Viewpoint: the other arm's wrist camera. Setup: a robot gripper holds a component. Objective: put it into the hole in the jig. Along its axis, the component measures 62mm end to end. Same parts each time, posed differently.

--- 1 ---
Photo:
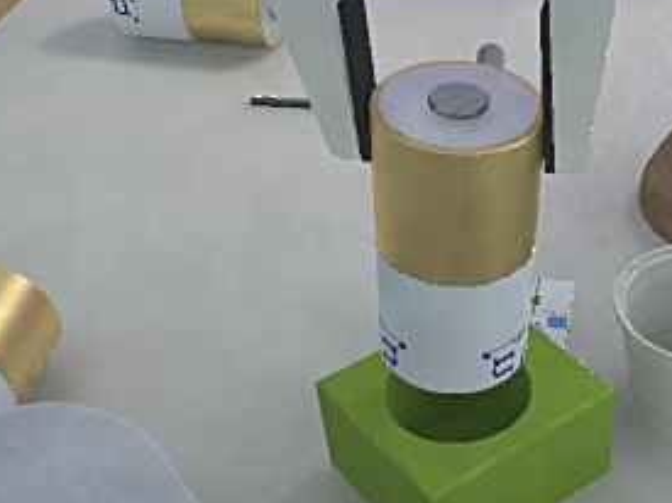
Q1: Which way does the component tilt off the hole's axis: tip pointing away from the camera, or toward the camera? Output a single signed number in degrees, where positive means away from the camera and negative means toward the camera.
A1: 1
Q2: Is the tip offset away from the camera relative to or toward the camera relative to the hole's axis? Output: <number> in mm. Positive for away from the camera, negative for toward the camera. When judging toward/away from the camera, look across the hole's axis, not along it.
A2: -0.3
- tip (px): [453, 342]

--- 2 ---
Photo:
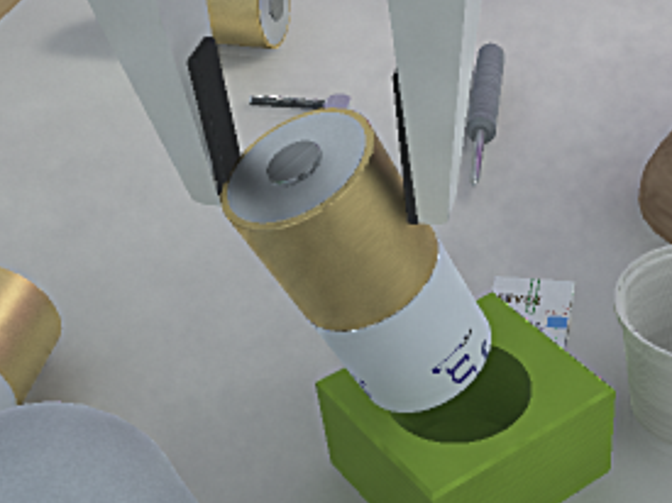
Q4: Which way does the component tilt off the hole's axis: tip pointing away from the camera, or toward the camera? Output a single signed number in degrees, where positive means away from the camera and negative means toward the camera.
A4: 6
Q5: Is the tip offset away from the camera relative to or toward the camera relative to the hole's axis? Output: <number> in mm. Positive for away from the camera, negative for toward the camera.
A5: 5.1
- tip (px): [426, 355]
